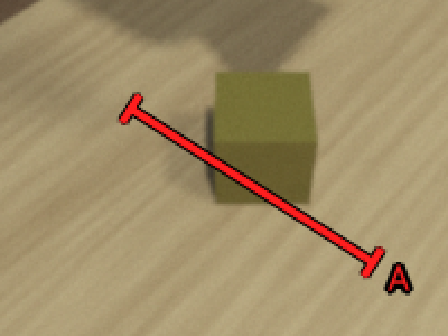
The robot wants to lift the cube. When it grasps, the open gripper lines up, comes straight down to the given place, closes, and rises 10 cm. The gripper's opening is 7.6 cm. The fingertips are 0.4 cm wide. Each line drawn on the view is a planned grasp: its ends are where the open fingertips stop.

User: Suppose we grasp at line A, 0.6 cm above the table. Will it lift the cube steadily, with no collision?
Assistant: No
